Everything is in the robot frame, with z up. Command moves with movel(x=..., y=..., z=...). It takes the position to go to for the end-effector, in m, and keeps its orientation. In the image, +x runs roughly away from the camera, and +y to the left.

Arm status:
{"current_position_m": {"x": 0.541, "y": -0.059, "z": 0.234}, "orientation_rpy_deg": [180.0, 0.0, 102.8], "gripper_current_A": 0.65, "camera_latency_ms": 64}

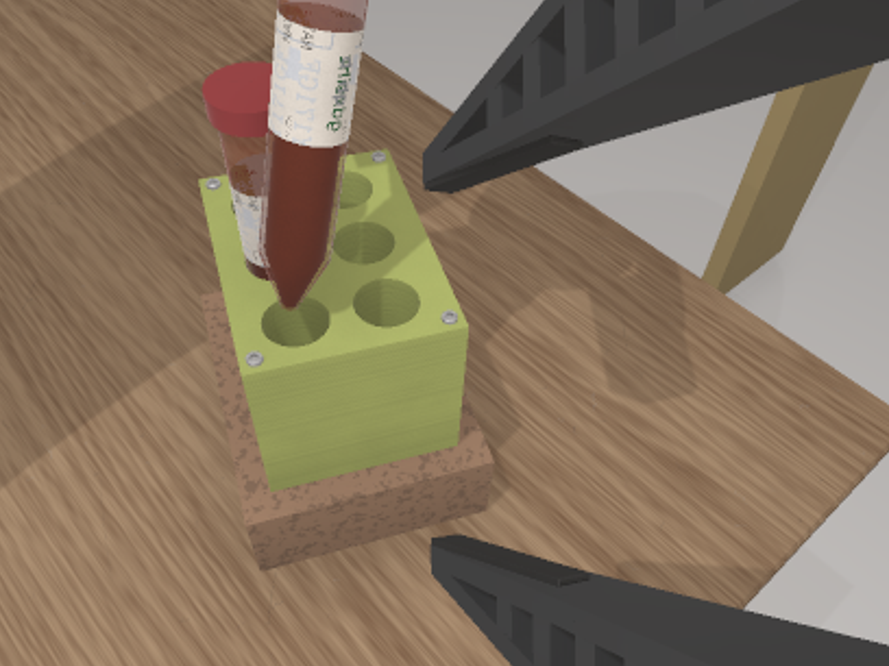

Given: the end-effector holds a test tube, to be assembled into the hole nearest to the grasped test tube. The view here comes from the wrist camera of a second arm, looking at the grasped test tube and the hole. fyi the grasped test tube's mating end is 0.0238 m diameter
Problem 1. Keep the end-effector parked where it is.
movel(x=0.541, y=-0.059, z=0.234)

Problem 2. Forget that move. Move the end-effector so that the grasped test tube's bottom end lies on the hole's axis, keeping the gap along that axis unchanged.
movel(x=0.541, y=-0.060, z=0.234)
